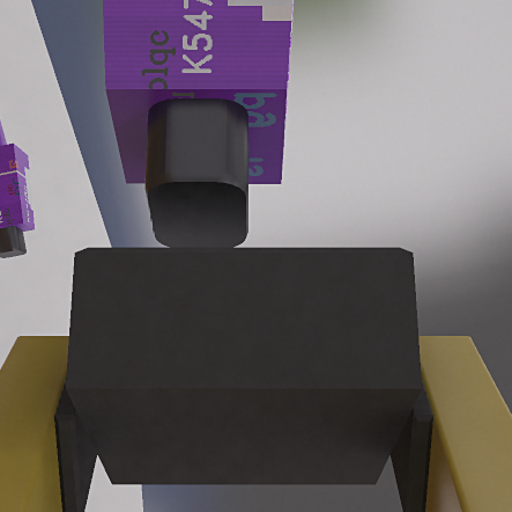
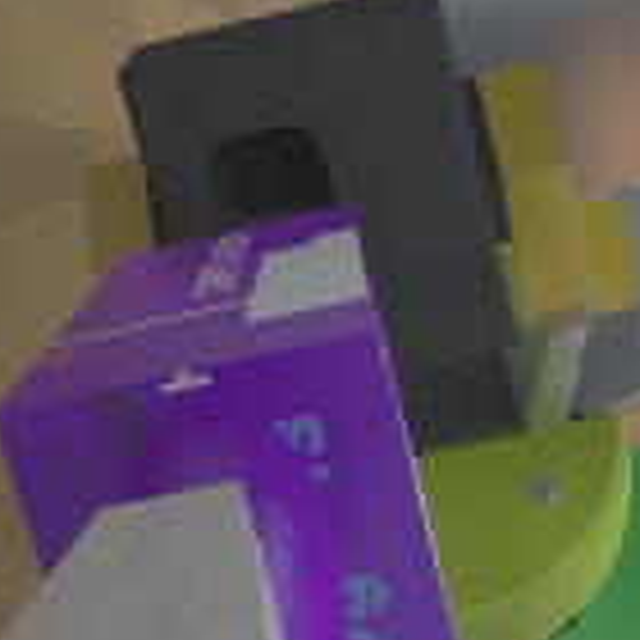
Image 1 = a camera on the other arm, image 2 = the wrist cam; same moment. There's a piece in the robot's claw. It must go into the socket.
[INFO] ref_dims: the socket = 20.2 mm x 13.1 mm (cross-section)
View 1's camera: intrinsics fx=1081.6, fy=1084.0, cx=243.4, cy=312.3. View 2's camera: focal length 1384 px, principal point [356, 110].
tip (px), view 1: [198, 217]
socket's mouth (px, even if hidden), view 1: [207, 319]
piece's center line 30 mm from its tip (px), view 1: [202, 21]
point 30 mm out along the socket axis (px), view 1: [209, 117]
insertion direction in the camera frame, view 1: [0.00, 0.92, -0.38]
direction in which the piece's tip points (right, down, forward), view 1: [0.00, 0.93, -0.37]
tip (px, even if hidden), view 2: [274, 297]
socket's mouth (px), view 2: [279, 215]
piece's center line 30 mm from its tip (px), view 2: [253, 435]
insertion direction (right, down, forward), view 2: [0.01, -0.24, 0.97]
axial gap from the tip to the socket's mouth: 12 mm
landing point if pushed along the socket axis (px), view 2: [281, 257]
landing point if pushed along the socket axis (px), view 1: [197, 305]
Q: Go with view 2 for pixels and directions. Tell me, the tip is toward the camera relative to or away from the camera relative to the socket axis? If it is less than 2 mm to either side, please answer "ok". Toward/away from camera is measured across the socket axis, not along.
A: away
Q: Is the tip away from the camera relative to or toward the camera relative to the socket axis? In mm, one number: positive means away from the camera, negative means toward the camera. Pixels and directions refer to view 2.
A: 5
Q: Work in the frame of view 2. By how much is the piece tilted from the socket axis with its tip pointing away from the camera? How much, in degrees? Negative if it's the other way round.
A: -0.5
